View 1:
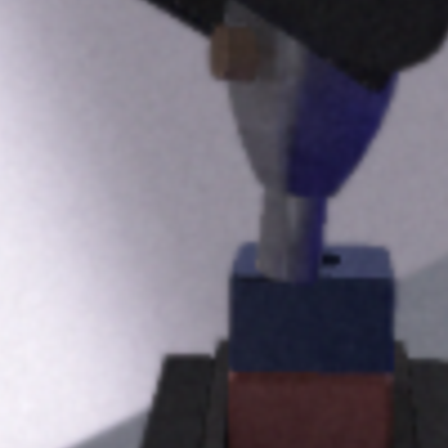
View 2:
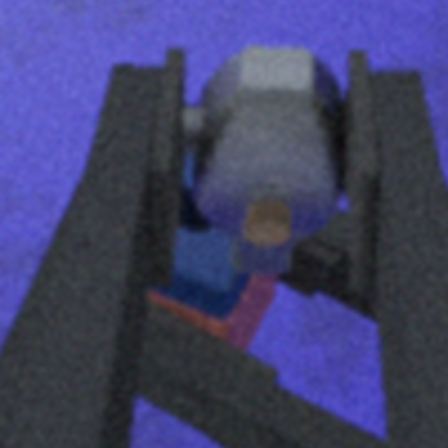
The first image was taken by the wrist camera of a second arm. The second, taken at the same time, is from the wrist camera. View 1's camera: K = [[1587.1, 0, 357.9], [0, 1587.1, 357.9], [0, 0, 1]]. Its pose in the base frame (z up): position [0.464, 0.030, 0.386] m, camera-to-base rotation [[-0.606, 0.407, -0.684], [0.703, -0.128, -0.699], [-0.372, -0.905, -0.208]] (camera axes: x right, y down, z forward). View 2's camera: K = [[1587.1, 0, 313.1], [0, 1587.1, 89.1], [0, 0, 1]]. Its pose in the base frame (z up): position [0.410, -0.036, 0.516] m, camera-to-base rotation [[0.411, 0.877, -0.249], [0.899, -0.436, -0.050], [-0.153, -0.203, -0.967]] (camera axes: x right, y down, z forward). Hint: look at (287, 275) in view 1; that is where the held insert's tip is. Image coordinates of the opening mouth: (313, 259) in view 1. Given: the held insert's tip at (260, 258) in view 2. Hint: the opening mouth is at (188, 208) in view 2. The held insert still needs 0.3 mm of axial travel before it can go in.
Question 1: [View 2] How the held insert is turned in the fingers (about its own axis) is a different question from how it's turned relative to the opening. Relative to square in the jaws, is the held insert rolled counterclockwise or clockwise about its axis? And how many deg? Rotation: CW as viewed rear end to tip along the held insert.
0 deg

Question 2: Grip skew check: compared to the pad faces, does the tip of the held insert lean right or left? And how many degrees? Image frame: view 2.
Left, 2 deg

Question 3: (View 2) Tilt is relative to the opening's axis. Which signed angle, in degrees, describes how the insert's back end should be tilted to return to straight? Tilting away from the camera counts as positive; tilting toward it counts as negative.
-5°

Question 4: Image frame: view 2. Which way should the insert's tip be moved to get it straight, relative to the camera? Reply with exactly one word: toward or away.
away

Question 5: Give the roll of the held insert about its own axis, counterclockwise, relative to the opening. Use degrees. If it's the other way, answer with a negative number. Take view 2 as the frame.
25

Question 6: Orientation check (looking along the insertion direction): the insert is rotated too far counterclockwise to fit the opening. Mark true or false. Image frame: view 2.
True

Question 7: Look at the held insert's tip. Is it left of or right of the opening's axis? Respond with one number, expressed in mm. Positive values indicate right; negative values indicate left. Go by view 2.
6.8

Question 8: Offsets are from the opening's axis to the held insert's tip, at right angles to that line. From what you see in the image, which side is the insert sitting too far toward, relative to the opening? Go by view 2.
The right

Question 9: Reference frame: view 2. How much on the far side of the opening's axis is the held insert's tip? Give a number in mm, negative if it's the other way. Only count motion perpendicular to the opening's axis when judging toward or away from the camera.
-5.5

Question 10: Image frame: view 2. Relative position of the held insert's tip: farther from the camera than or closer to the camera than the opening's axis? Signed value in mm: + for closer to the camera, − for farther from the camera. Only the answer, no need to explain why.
5.5

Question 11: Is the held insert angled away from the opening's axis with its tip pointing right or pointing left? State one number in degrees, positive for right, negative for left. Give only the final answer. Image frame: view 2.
-2

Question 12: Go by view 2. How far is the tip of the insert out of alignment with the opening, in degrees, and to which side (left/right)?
2 degrees, left
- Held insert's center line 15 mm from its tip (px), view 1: (308, 69)
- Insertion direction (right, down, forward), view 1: [-0.03, 0.97, 0.24]
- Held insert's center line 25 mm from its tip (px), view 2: (274, 98)
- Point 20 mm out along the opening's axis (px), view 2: (182, 97)
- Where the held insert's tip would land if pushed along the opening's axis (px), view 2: (260, 259)
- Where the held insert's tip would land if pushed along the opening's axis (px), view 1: (287, 280)

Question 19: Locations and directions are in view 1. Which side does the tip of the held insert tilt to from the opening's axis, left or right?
Left
